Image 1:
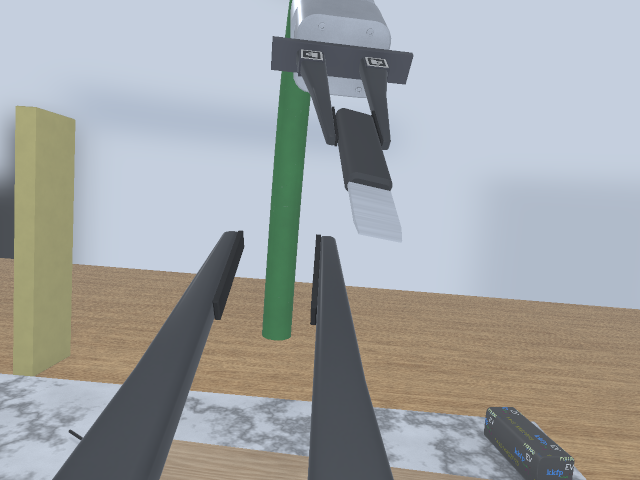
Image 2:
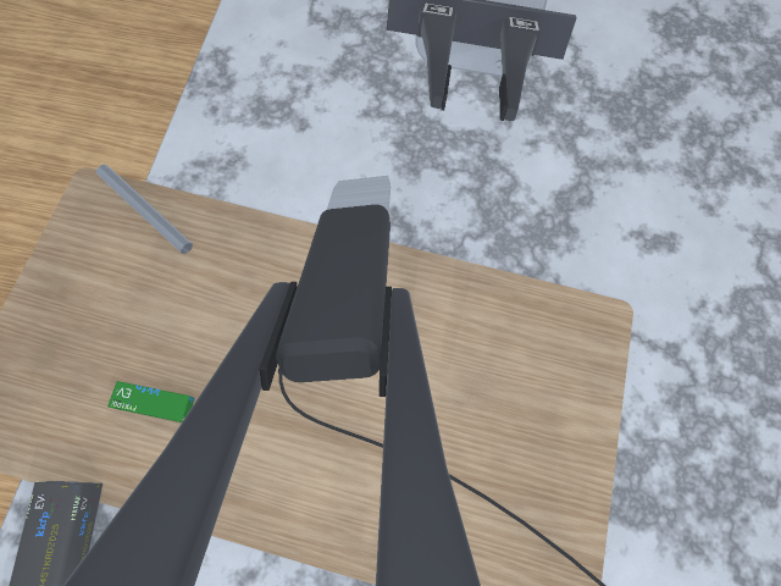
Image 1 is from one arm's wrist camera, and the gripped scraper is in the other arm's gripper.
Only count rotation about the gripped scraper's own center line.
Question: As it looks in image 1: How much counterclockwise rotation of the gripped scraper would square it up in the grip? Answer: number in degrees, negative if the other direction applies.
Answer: 9.6
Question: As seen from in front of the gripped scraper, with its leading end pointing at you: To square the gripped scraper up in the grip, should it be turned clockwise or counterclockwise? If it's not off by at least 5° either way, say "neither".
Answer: counterclockwise
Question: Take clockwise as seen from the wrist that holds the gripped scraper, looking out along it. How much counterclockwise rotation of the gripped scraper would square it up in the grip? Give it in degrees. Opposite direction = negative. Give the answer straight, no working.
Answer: -9.6
